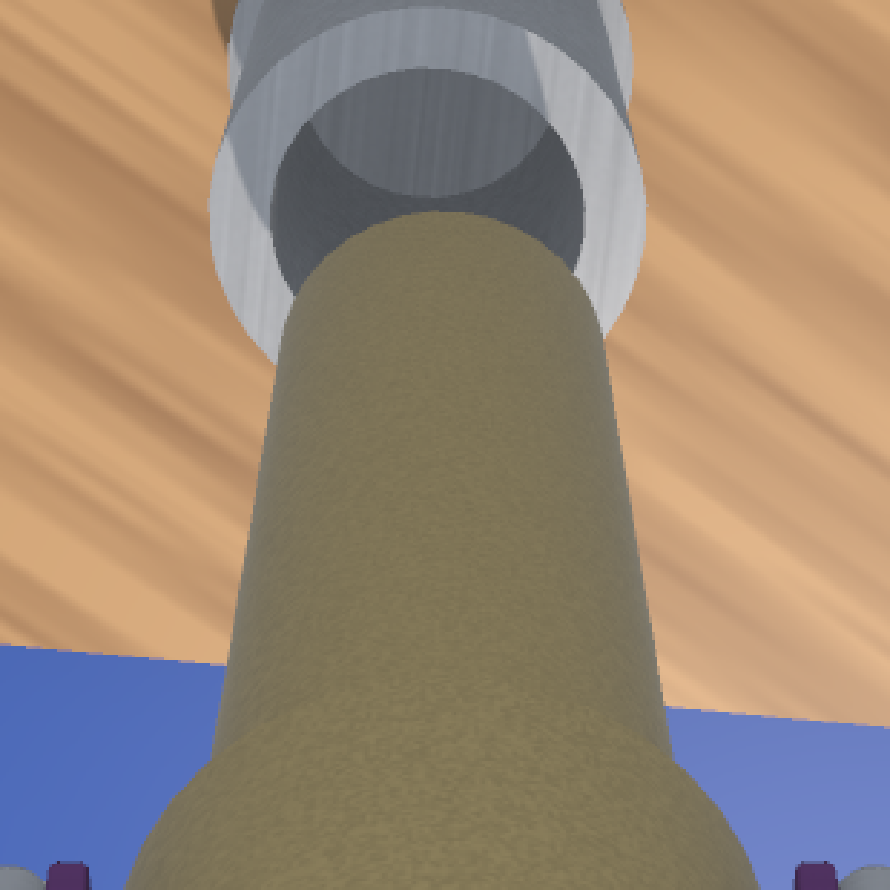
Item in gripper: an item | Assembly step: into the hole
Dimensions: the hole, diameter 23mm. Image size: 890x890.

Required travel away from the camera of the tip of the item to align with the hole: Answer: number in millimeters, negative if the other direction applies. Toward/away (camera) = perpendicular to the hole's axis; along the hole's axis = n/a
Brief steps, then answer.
Tip at (442, 366), hole at (427, 219)
Gap along the axis ≈ 12.0 mm
Pushed straight in, it lands at (442, 303)
Its miss has a component of 84.1 px away from the camera
Scale that way ≈ 12.89 px/mm
Offset = 84.1 / 12.89 = 6.5 mm
Final answer: -6.5

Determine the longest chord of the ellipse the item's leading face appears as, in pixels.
326 px

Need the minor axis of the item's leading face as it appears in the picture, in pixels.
302 px

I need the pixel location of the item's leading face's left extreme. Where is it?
(279, 365)

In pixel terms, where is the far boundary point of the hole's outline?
(426, 366)

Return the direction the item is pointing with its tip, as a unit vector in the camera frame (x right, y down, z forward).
[0.00, -0.25, 0.97]

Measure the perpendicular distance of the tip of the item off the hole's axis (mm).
6.6 mm
